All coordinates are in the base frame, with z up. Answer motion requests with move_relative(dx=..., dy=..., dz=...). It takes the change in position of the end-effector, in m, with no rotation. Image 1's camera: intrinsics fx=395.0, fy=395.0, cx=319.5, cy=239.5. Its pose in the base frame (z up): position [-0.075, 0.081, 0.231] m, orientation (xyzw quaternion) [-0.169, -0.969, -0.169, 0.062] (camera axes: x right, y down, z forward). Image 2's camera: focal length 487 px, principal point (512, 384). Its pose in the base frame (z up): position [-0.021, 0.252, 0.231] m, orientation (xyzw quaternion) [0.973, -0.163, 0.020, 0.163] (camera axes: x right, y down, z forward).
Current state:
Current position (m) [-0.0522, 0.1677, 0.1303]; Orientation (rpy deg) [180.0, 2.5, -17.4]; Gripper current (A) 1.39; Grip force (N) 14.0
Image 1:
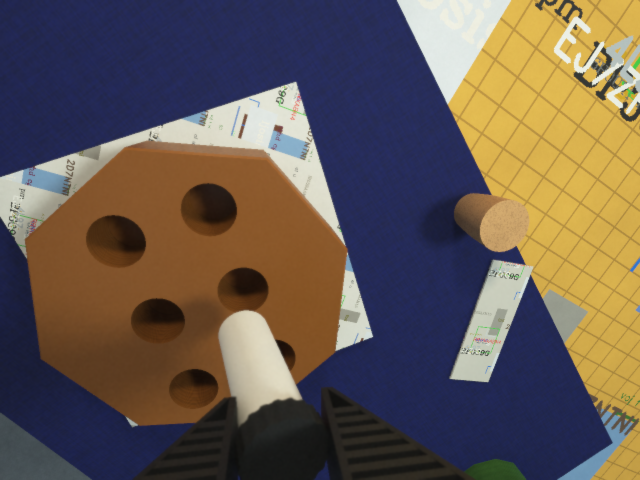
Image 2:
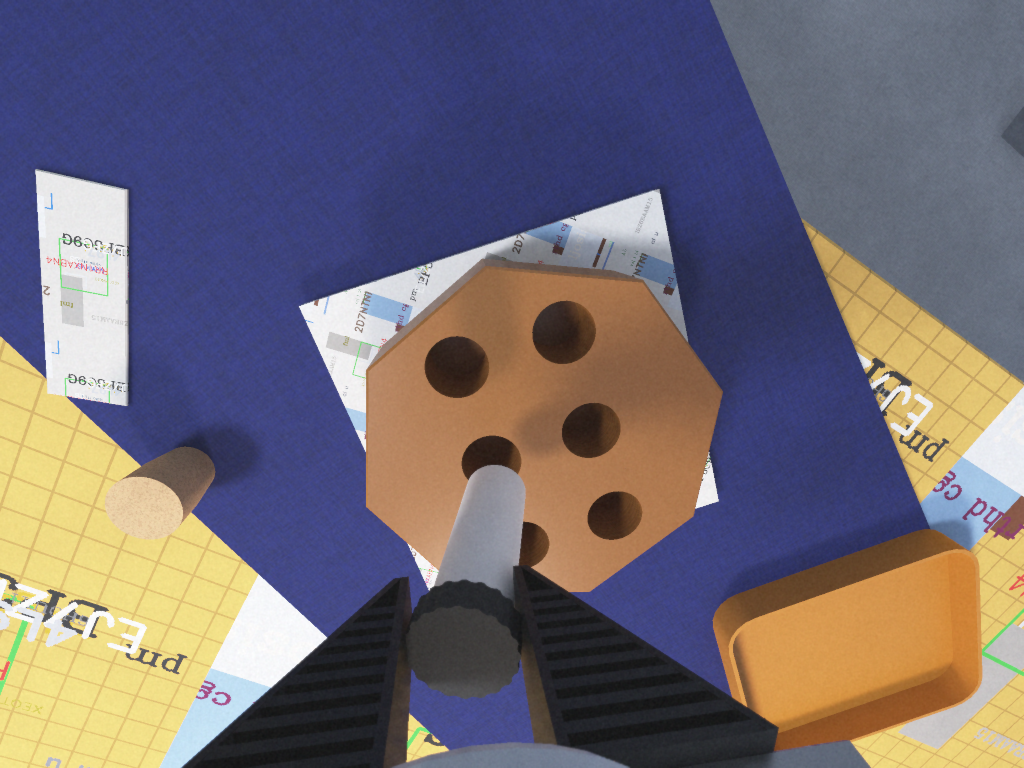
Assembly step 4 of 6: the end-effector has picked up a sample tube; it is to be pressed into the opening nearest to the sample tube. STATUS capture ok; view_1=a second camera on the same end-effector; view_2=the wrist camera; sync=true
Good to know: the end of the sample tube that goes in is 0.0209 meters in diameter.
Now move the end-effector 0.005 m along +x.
move_relative(dx=0.0050, dy=0.0000, dz=0.0000)
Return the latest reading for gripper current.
1.39 A
